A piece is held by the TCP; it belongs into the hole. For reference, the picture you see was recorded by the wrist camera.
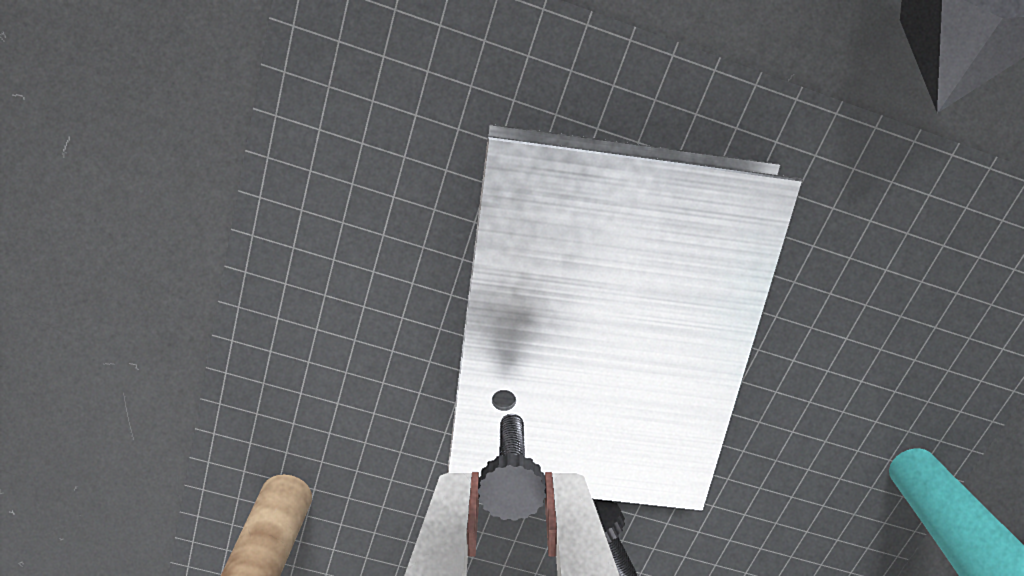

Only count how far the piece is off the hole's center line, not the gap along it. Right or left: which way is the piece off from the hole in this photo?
It's off to the right.
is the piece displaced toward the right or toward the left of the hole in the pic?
toward the right
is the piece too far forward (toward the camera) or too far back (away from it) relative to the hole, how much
too far forward, 1.3 mm
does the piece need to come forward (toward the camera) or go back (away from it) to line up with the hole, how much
back, 1.3 mm
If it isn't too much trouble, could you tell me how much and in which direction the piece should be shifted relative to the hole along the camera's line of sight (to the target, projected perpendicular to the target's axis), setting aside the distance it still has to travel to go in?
1.3 mm away from the camera
